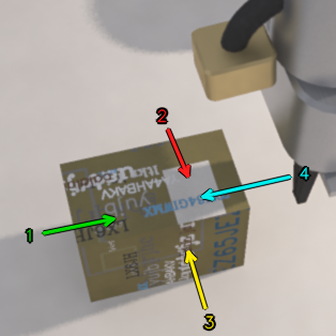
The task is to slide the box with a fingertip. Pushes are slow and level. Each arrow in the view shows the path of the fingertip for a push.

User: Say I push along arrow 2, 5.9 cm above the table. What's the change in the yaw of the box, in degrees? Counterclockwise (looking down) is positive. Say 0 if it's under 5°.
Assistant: -19
